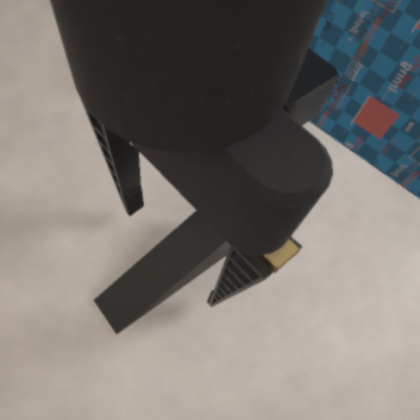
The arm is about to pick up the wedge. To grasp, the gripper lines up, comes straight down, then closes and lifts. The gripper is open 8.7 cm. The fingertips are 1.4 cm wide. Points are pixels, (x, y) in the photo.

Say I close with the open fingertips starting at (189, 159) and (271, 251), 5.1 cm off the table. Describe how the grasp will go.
The fingers miss it, and close on air.
